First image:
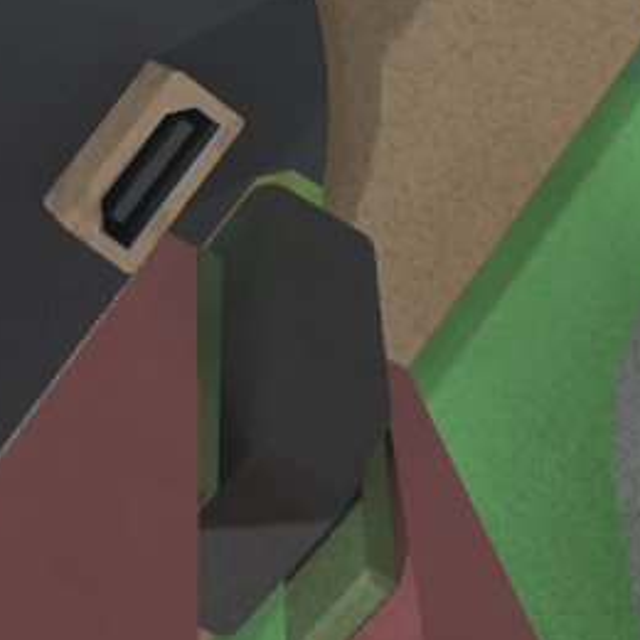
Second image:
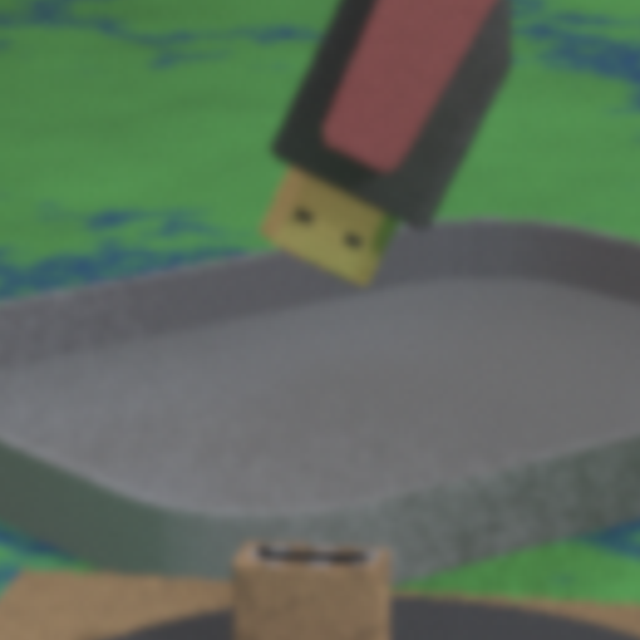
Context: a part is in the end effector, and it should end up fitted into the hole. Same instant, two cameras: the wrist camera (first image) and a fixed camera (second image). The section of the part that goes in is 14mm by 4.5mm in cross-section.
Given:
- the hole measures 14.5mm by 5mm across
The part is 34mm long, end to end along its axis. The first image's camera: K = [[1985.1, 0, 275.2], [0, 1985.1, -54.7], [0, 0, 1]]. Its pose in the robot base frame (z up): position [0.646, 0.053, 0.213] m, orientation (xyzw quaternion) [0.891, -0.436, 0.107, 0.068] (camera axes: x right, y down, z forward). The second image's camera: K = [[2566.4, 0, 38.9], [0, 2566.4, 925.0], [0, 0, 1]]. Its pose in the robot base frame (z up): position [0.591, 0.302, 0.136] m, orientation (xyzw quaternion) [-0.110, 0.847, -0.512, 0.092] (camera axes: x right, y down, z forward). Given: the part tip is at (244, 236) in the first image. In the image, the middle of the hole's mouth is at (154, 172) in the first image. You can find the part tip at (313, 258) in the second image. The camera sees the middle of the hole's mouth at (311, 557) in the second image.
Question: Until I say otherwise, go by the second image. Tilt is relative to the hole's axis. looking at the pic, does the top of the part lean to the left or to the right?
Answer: right
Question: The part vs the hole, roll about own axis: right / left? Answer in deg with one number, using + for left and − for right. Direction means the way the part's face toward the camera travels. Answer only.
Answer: -7
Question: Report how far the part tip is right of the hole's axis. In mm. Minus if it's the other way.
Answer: 0
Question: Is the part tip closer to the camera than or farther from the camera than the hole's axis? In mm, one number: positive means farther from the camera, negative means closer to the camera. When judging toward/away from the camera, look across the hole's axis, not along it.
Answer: 0
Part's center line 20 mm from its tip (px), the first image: (243, 399)
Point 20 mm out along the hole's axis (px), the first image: (199, 205)
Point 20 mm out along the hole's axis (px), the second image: (312, 395)
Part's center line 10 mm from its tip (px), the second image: (352, 178)
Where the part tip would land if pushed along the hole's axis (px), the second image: (311, 557)
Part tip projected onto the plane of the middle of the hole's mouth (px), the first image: (154, 171)
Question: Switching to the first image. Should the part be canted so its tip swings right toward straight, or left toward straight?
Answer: Left
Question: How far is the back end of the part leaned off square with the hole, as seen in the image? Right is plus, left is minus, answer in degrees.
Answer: -13°
